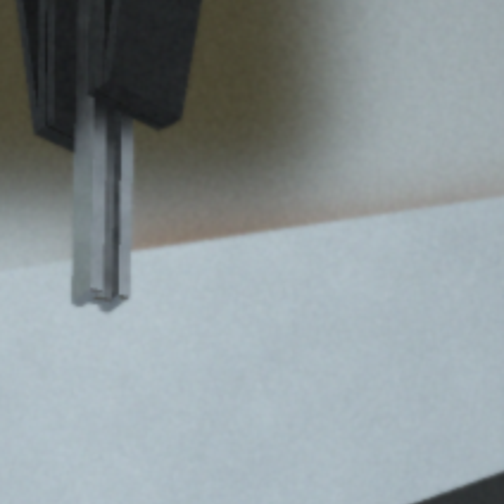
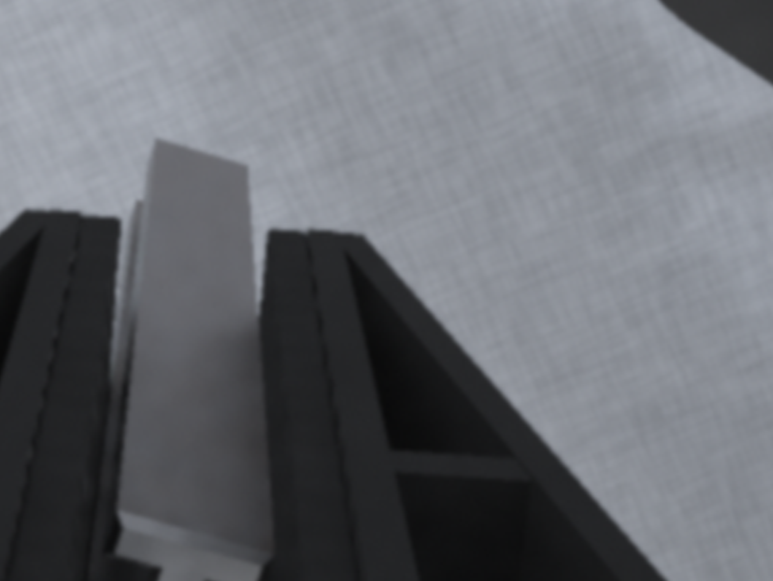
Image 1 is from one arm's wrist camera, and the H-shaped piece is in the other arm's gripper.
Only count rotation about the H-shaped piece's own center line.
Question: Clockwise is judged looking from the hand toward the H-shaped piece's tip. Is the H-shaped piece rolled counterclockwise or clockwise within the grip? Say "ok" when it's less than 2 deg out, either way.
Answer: clockwise

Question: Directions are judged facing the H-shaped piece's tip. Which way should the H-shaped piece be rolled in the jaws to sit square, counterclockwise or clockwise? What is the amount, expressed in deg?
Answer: 13 deg clockwise

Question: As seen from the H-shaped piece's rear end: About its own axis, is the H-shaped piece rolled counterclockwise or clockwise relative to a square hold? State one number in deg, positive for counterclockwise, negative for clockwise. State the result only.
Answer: -13
